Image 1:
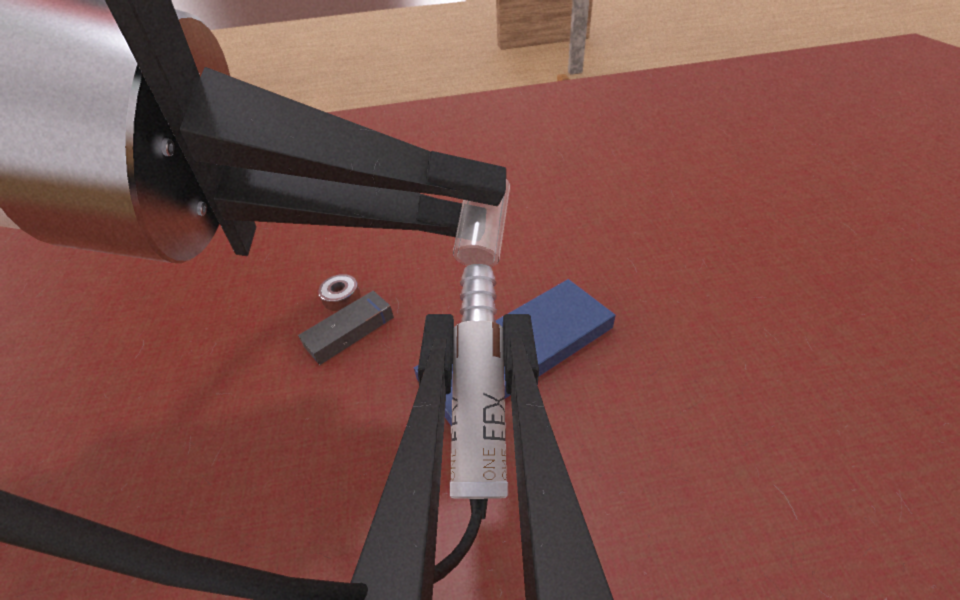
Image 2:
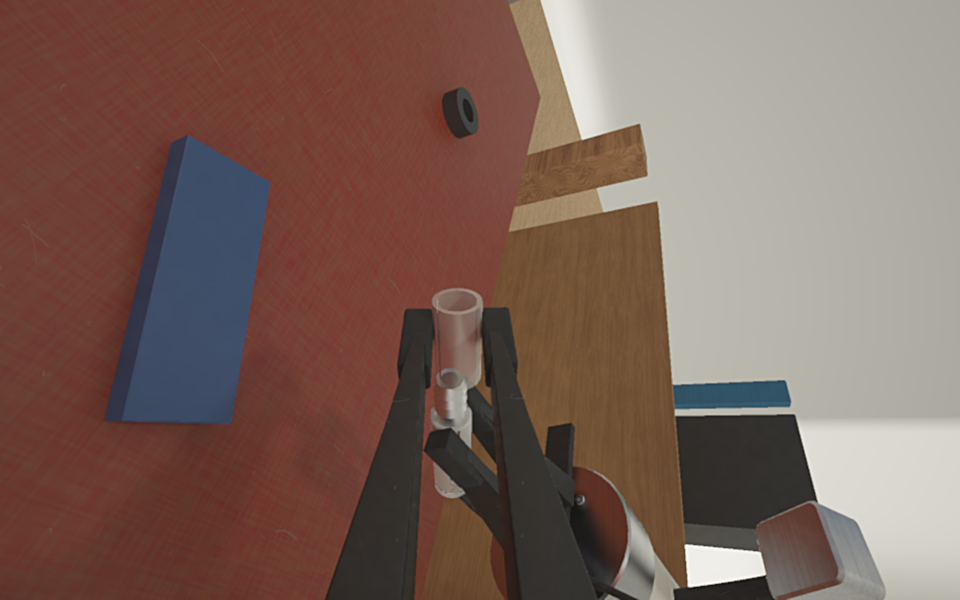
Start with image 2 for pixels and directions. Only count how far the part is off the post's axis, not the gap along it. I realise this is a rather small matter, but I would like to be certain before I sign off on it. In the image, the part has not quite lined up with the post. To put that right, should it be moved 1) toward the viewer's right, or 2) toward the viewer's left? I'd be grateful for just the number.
2
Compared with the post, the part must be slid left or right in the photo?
Left
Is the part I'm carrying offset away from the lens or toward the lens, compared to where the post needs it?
It's offset toward the lens.
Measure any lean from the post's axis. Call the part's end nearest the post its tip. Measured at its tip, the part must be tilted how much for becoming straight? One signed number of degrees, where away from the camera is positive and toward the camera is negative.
+8.9°
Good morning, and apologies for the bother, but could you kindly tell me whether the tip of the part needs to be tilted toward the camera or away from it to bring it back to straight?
Away
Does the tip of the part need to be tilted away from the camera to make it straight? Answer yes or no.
yes
